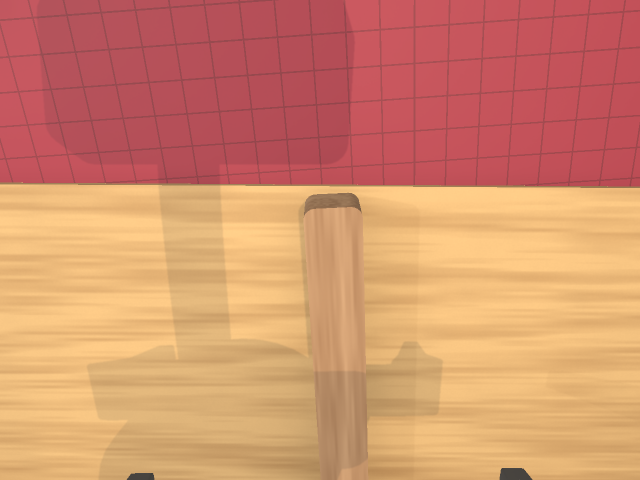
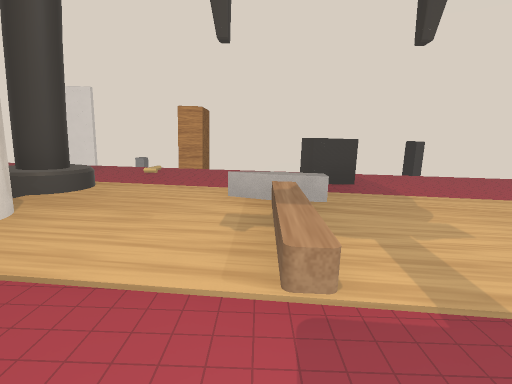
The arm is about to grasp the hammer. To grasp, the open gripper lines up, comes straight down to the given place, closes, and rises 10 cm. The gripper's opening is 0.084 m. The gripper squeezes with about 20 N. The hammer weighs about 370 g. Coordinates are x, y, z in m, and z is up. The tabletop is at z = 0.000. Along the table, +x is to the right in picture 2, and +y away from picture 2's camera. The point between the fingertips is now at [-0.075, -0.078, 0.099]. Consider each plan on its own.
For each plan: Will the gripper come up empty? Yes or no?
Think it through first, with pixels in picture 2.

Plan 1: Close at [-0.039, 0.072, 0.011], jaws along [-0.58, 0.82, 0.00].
Open fingertips: [289, 180] and [352, 192]
Their height above the table: 0.011 m
Way in: clear.
The fingers overlap it by 0.013 m from their tips.
They meet a corner or a slope.
That's too steep for friction to hold.
Answer: Yes

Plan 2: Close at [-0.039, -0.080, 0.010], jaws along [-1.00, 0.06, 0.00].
Open fingertips: [296, 230] and [467, 238]
Their height above the table: 0.010 m
Way in: a finger hits the hammer at [297, 215].
Answer: Yes
